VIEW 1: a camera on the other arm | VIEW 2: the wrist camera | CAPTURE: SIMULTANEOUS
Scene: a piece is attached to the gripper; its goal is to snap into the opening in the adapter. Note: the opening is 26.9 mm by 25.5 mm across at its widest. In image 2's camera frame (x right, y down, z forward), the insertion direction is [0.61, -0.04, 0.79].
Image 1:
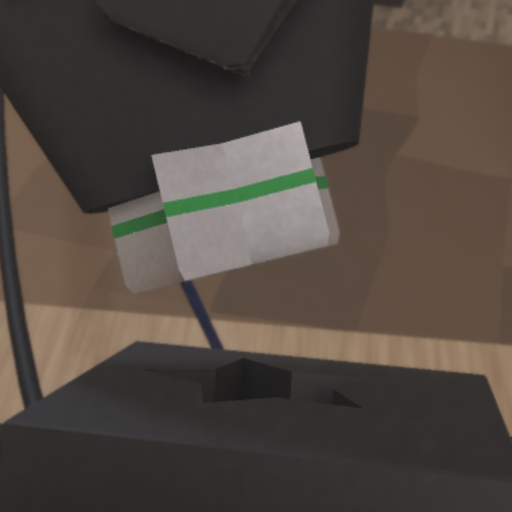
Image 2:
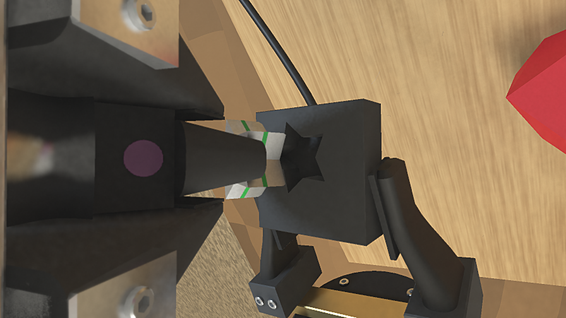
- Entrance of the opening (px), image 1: (263, 381)
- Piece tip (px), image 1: (241, 267)
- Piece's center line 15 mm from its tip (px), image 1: (210, 139)
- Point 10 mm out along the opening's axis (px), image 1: (269, 292)
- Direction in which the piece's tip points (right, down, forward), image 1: [0.24, 0.96, -0.12]
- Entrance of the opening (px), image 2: (296, 157)
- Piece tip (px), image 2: (267, 159)
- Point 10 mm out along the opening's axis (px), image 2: (280, 158)
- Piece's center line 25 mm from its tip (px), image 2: (194, 158)
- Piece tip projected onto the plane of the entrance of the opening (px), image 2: (289, 157)
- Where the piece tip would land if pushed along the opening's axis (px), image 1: (235, 379)

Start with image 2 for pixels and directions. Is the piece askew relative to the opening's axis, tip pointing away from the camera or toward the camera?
Toward

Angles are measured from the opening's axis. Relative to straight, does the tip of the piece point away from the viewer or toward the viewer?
toward

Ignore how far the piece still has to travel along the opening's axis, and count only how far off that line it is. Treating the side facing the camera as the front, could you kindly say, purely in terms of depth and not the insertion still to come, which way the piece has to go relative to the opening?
Toward the front

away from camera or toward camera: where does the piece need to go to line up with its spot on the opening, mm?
toward camera, 3.2 mm

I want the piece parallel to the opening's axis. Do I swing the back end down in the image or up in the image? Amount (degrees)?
4° down

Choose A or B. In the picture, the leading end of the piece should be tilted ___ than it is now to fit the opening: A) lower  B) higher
B
